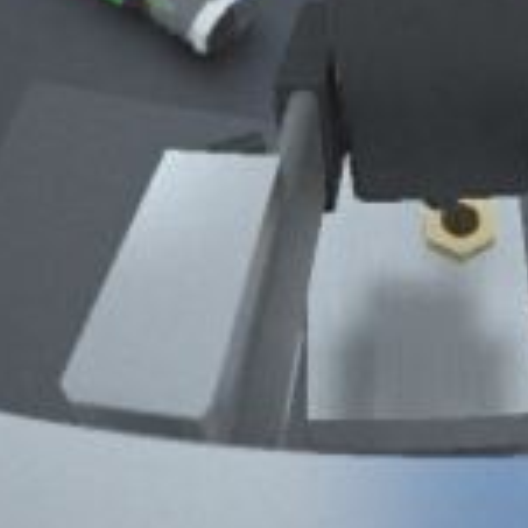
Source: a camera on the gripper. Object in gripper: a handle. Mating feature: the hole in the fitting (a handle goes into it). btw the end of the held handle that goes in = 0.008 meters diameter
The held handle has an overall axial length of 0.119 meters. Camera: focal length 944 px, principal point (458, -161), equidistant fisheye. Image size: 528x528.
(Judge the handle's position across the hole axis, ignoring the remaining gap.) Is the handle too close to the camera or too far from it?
Too close

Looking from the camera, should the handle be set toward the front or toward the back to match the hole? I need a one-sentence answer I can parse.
It should be set toward the back.

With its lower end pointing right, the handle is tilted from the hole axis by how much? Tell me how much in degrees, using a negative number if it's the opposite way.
3

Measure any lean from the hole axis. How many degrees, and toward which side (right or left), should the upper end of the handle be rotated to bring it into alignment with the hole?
3° to the right

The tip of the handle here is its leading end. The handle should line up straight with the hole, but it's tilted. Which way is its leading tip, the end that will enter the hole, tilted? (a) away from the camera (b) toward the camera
b

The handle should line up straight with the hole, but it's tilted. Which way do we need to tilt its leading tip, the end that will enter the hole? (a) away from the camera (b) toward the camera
a
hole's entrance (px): (460, 220)
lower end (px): (441, 196)
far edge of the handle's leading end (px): (443, 180)
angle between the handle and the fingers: 70°
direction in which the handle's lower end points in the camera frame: [0.00, 0.81, 0.59]
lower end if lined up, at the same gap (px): (466, 170)
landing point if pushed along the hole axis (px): (437, 244)
